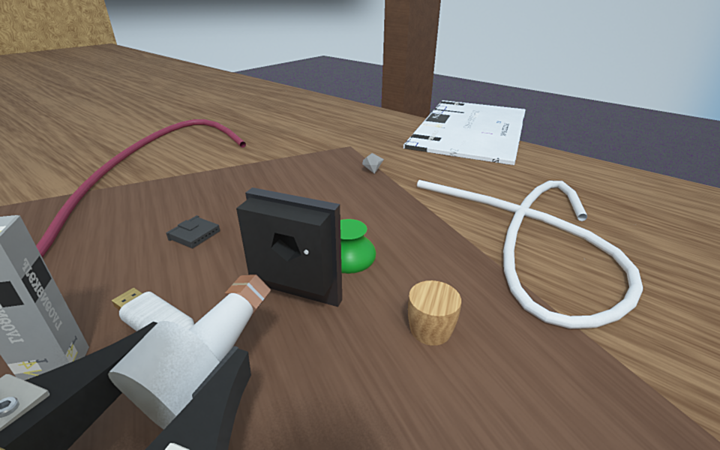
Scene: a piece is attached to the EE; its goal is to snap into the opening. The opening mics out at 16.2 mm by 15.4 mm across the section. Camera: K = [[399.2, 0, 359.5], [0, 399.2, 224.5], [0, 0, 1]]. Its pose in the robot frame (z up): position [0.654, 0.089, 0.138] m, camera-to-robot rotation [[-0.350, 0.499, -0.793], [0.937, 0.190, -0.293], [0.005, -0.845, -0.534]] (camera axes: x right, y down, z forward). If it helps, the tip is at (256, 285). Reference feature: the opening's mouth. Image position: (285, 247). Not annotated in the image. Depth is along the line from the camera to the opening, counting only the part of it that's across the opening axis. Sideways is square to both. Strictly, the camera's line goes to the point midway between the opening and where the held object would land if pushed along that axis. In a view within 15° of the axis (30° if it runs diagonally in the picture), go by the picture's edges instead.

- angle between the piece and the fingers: 11°
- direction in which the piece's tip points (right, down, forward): [0.39, -0.58, 0.71]
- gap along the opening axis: 24.2 mm
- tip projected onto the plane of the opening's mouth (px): (284, 253)
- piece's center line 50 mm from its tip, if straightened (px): (170, 380)
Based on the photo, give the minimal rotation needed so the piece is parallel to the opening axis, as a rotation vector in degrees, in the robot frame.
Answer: [0, -6, 3]
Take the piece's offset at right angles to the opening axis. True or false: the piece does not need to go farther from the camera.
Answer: True
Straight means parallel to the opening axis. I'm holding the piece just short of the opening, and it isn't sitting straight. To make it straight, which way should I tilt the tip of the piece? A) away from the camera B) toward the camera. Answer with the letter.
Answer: A
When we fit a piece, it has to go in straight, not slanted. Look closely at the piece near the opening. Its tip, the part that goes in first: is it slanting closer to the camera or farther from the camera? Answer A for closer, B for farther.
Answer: A
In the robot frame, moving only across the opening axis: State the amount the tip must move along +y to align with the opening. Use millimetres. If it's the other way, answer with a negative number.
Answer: 1.1
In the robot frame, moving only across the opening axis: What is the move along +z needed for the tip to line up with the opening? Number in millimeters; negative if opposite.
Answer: 4.3
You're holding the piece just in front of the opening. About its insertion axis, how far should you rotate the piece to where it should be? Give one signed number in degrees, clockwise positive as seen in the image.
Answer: +22°
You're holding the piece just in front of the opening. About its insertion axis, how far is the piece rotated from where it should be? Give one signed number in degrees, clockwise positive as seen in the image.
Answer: -22°
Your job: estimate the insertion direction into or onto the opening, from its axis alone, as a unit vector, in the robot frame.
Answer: [-1.00, 0.00, 0.00]
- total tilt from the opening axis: 7°
